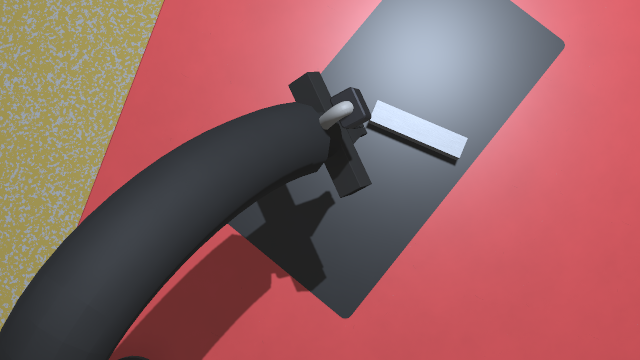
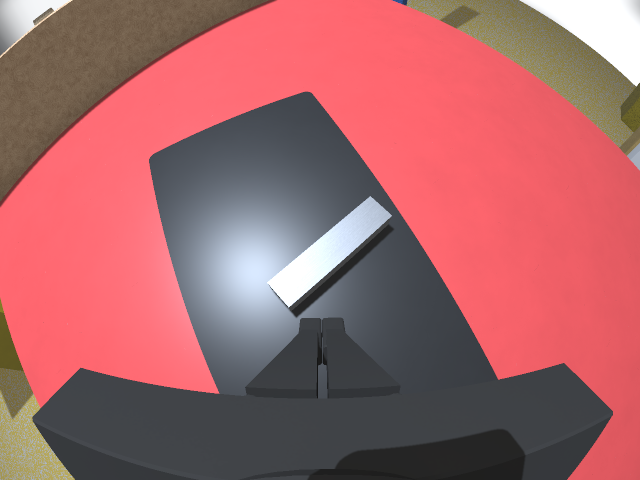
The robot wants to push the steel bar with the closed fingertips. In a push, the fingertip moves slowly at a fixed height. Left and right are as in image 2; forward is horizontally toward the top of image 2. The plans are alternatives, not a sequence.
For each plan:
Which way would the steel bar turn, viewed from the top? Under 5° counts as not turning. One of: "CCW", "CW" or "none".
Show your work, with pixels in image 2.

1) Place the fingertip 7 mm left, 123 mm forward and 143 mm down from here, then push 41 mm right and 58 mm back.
Center of mass: (332, 251)
Path: (314, 218) to (357, 274)
Looking along the push, its line passes 6 mm left of the center of mass.
Pushing on the left turns it clockwise.
Answer: CW

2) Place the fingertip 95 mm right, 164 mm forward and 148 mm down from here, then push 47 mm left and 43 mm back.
Center of mass: (332, 251)
Path: (407, 187) to (368, 221)
The line of the push goes through the center of mass.
That leaves almost no lever to turn it.
Answer: none
